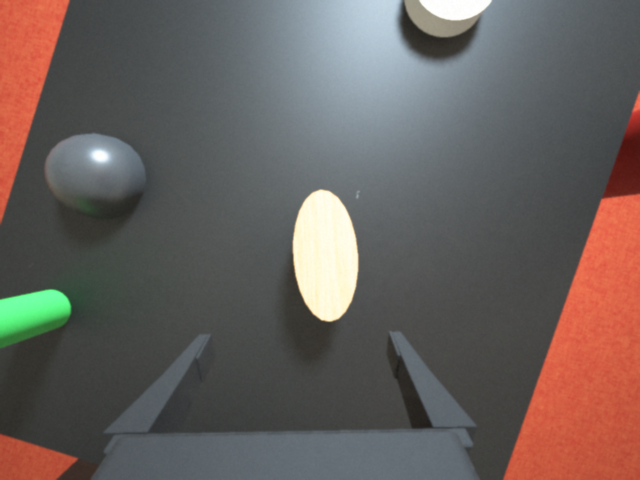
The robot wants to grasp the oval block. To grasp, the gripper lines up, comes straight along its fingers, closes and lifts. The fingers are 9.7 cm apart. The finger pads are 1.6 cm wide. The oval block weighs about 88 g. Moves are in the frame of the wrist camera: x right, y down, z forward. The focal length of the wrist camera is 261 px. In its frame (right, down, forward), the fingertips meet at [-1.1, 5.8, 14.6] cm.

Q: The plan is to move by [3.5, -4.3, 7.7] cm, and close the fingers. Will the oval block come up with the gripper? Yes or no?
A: Yes
